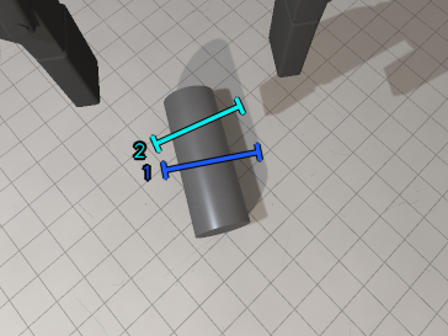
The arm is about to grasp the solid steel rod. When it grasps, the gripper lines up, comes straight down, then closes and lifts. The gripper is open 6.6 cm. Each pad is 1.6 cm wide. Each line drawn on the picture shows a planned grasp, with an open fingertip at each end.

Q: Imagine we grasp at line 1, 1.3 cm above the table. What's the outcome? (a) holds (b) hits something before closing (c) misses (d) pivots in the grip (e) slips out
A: a
